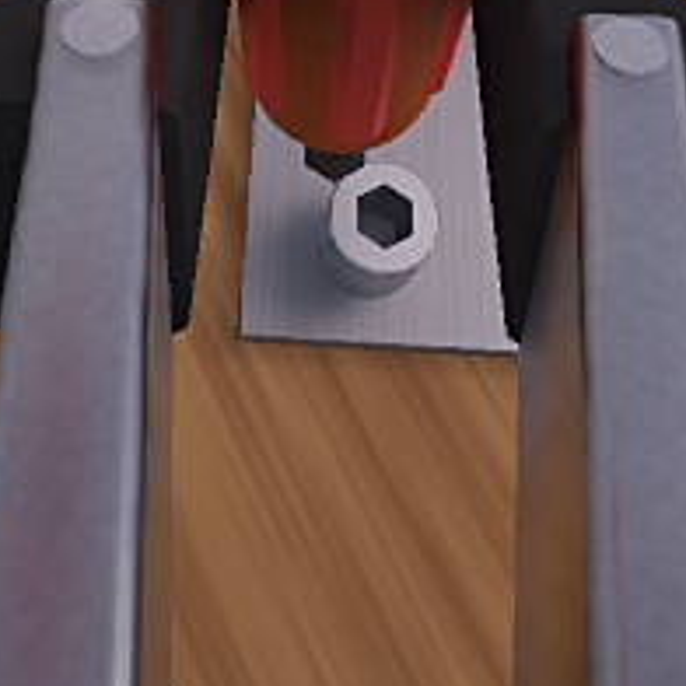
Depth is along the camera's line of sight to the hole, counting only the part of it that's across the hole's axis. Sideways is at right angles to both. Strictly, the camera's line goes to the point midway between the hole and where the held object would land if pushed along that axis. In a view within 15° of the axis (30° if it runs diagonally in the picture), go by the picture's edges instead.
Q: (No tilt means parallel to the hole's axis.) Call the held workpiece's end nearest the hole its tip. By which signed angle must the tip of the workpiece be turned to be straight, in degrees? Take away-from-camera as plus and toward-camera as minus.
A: -9°
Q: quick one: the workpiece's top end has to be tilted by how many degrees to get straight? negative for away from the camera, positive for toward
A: -9°
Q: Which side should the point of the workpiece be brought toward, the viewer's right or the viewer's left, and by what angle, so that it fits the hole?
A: The viewer's left, 6°
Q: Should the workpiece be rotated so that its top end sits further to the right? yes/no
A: yes
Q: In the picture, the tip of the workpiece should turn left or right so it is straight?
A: left
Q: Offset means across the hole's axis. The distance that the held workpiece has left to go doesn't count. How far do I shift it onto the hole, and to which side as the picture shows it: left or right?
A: 10.4 mm to the right
